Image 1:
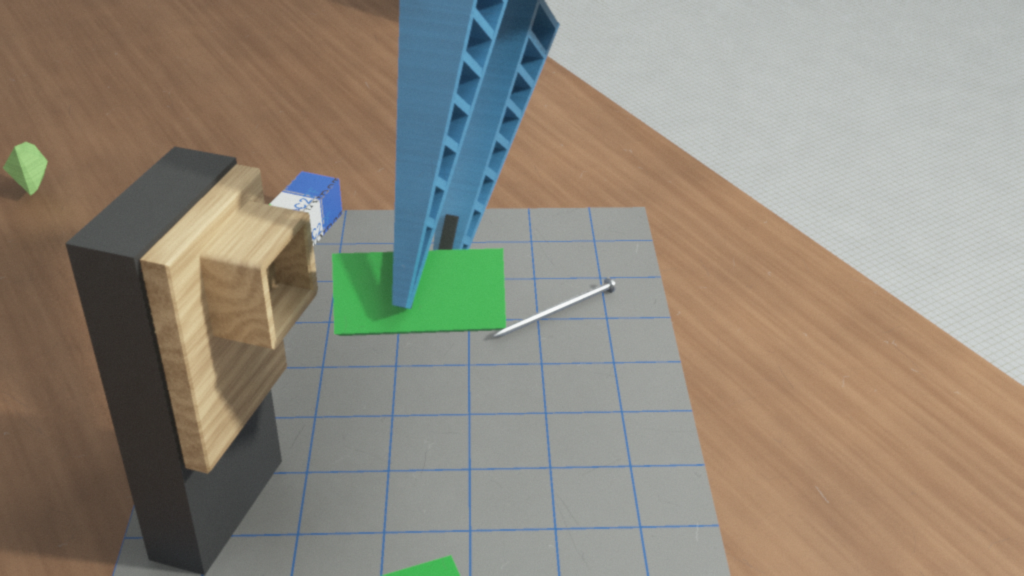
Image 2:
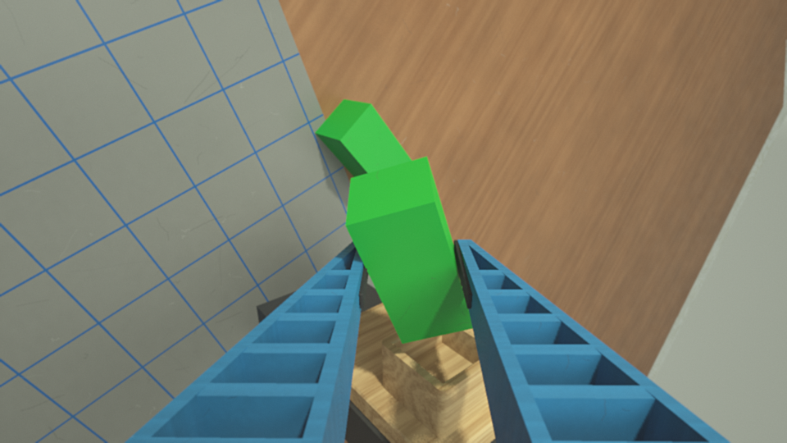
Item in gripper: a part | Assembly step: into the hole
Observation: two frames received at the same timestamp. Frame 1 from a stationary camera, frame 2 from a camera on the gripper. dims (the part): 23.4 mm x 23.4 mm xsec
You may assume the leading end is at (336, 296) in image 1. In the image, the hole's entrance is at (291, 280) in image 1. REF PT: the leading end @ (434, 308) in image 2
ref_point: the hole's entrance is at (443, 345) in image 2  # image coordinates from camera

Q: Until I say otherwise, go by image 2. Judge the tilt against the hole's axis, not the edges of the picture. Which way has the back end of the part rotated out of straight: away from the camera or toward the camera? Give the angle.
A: Toward the camera, 16.0°
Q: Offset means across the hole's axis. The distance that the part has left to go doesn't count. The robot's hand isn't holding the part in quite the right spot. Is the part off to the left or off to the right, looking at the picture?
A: It's off to the left.
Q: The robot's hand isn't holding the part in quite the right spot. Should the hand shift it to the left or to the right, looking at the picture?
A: It should shift it to the right.
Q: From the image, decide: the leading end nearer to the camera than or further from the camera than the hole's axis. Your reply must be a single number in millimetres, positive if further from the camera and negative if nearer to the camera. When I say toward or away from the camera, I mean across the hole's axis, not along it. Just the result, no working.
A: +1.5
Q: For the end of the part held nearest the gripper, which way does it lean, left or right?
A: left
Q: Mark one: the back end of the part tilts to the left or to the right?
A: left
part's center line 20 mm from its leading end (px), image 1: (403, 293)
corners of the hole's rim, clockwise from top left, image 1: (305, 225), (312, 290), (276, 336), (267, 269)
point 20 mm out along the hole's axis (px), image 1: (352, 292)
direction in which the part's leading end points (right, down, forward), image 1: [-1.00, 0.03, -0.07]
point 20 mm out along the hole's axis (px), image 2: (445, 295)
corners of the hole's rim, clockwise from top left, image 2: (393, 342), (442, 316), (493, 348), (443, 381)
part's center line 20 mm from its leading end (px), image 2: (418, 266)
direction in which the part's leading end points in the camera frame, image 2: [0.30, 0.76, 0.57]
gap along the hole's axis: 13.9 mm
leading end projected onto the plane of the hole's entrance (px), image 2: (433, 341)
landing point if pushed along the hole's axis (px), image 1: (294, 287)
